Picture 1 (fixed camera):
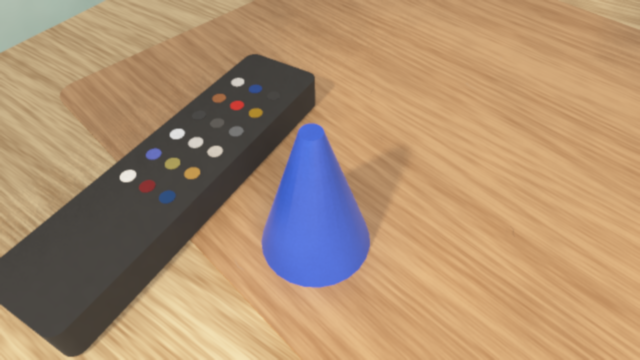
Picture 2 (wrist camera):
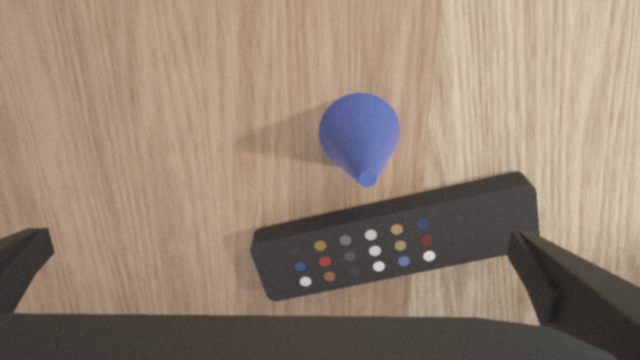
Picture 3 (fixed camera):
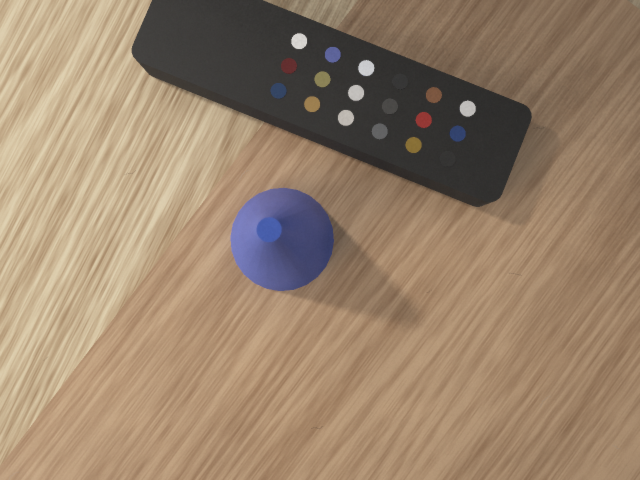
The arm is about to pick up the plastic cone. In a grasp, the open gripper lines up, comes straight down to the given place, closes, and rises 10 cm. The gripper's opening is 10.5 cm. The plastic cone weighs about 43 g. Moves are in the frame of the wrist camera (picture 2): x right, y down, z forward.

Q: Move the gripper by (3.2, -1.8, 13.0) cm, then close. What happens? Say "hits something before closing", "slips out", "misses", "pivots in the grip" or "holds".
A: holds
